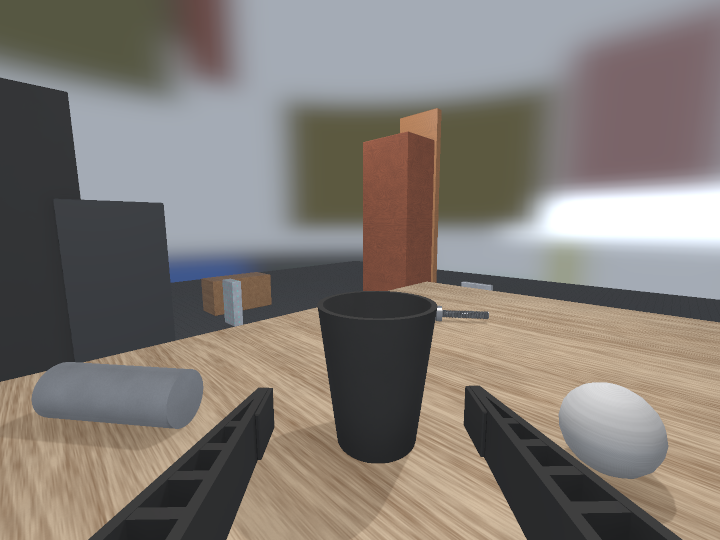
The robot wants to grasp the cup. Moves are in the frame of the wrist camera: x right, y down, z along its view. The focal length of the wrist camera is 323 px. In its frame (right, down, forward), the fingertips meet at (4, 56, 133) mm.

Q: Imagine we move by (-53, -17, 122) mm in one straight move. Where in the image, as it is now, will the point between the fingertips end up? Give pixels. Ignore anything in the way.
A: (297, 319)

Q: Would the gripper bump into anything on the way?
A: Yes
